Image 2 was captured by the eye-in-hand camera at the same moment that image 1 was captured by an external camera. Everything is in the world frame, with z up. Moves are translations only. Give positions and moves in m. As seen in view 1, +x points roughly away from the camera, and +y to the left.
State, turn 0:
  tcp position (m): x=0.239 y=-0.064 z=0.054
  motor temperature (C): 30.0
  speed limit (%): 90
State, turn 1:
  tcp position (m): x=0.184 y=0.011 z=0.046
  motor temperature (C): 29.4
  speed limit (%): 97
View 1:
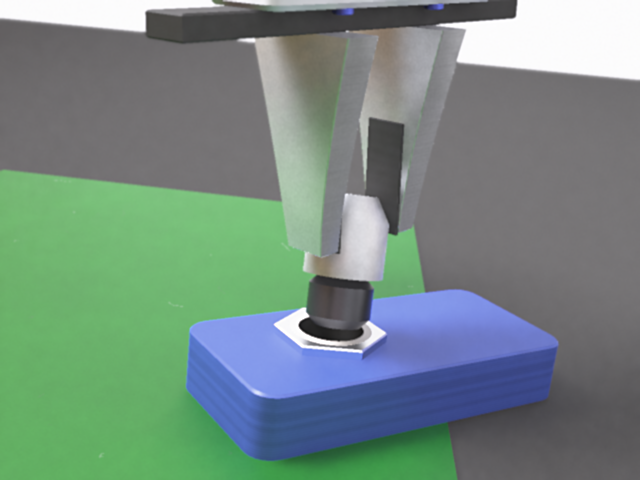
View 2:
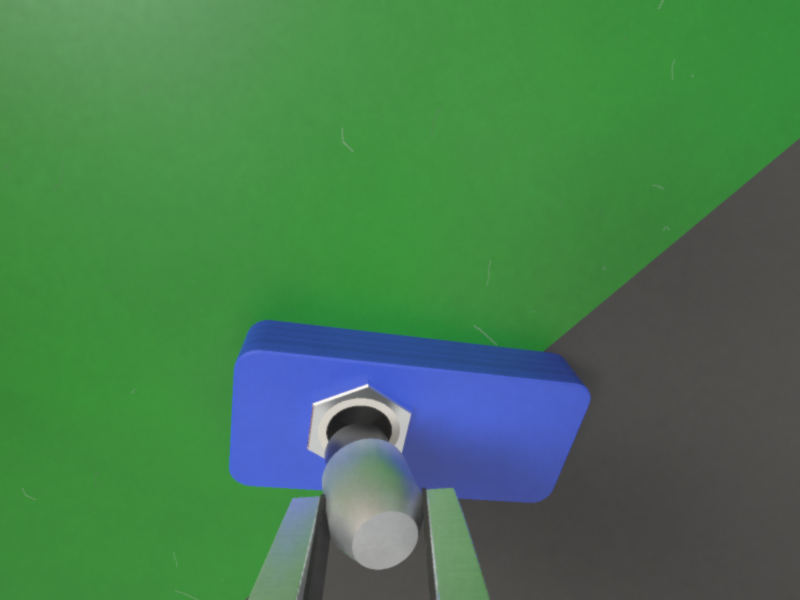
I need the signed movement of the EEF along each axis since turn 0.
x=-0.055 y=0.075 z=-0.008
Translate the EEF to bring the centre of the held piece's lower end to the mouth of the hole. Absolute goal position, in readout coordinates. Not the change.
x=0.187 y=0.012 z=0.044
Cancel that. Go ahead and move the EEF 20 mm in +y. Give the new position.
x=0.184 y=0.031 z=0.046
